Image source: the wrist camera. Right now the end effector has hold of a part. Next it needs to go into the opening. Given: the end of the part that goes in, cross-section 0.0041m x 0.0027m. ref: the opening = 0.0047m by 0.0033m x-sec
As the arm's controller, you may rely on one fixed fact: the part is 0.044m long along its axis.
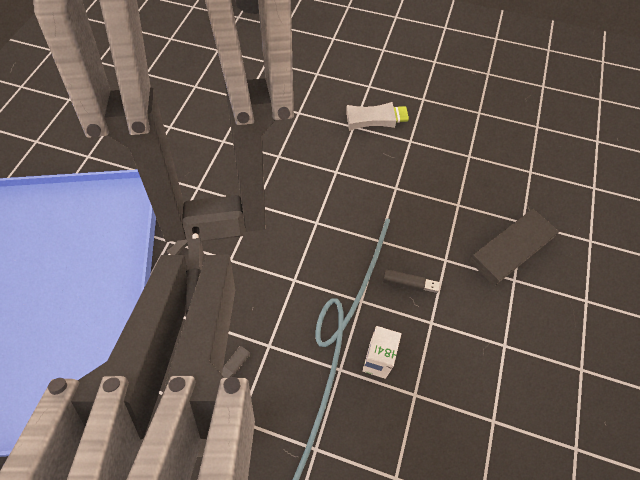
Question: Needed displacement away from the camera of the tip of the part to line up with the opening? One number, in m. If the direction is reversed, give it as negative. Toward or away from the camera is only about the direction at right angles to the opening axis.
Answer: 0.000

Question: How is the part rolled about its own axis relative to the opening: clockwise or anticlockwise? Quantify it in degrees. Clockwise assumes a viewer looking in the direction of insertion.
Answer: Can't tell exactly from this view: somewhere between 27 degrees clockwise and 5 degrees anticlockwise. I'd look again from closer, or from another side.

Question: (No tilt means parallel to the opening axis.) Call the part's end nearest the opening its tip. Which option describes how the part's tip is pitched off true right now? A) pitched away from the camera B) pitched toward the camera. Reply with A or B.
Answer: B

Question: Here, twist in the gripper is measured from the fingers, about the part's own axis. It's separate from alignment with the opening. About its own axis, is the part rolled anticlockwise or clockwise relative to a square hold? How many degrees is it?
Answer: Can't tell exactly from this view: probably between 27 degrees clockwise and 4 degrees anticlockwise. I'd look again from closer, or from another side.

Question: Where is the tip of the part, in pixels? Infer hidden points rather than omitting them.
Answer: (195, 236)

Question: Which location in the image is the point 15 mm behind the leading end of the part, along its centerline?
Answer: (195, 261)

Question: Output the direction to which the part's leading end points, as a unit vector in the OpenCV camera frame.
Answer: [-0.18, -0.67, 0.72]

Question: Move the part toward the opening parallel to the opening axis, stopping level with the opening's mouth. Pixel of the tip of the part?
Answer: (195, 230)

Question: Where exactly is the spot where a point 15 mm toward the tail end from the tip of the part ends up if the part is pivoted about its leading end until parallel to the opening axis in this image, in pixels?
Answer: (195, 258)
